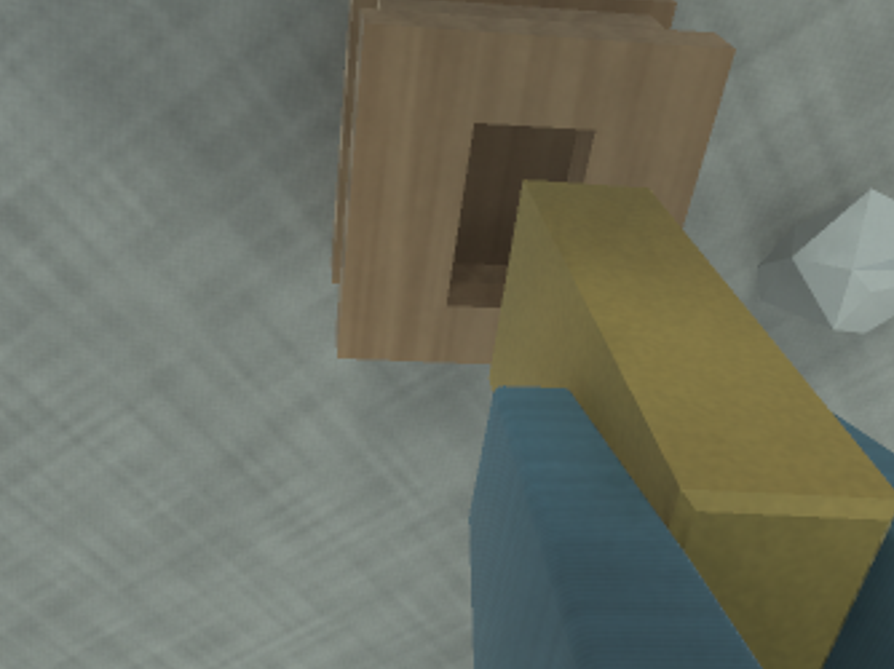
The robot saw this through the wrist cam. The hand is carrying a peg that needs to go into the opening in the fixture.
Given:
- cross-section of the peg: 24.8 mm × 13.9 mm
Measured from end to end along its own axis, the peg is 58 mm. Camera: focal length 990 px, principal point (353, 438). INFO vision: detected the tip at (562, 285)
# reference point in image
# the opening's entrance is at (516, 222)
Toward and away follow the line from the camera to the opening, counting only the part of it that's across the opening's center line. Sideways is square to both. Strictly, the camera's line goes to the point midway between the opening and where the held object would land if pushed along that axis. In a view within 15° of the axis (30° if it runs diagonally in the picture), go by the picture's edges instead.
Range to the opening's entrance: 14.3 cm
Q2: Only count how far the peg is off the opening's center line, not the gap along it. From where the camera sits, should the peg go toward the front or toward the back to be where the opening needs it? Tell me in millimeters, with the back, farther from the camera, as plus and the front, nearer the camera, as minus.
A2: +3.6 mm
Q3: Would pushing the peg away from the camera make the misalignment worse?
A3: No
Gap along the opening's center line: 26.1 mm
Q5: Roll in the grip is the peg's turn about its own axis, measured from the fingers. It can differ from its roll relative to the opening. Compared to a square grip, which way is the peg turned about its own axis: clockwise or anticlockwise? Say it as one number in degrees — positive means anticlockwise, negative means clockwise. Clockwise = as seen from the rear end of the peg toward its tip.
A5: 0
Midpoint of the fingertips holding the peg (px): (633, 457)
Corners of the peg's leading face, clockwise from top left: (528, 185), (636, 192), (593, 374), (496, 368)
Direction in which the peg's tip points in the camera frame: [-0.02, -0.55, 0.84]
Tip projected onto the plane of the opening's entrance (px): (521, 194)
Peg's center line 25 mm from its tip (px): (615, 395)
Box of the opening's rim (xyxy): [446, 122, 595, 310]
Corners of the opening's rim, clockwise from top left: (474, 122), (595, 130), (554, 310), (446, 305)
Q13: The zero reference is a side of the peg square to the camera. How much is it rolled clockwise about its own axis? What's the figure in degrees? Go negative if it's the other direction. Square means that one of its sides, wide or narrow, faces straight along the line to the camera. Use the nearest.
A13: 34
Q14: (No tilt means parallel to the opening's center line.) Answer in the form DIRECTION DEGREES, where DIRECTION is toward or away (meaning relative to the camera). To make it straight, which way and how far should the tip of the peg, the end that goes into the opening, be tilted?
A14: toward 4
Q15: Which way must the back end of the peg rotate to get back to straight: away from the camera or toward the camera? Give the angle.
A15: Away from the camera, 4°
